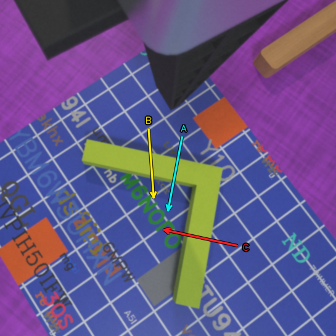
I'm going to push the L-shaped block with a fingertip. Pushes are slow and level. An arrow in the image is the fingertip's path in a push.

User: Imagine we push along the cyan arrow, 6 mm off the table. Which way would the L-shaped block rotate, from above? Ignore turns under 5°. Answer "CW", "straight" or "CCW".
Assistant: straight
